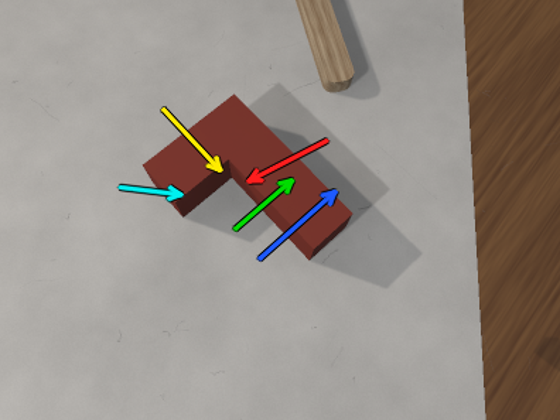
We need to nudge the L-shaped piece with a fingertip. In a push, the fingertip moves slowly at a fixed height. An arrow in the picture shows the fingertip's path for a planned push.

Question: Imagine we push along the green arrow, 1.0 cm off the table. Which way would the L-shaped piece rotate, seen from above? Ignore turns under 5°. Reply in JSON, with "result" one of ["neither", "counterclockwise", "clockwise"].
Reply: {"result": "counterclockwise"}
